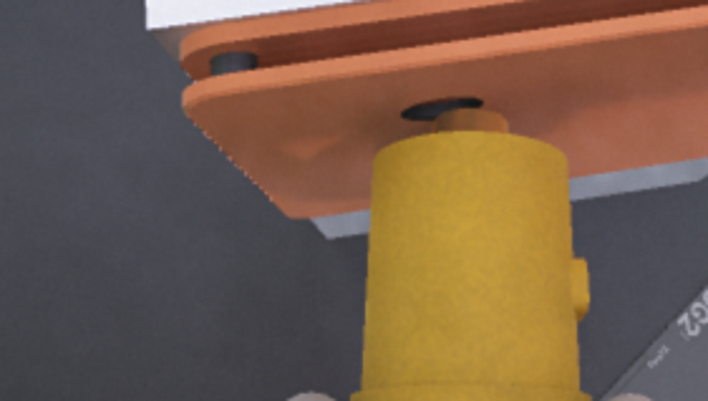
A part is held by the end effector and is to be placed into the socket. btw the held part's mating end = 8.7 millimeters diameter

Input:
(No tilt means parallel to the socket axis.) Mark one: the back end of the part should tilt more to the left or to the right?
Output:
right
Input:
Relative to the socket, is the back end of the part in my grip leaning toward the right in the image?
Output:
No
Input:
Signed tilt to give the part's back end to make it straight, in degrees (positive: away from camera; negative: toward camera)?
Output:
+7.6°
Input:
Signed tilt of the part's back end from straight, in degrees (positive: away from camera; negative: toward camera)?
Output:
-7.6°
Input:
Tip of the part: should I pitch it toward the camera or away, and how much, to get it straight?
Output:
Toward, 7.6°
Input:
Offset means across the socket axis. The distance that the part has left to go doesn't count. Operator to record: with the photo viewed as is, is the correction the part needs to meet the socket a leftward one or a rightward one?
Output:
Leftward
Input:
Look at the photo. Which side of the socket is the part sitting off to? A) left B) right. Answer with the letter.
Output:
B
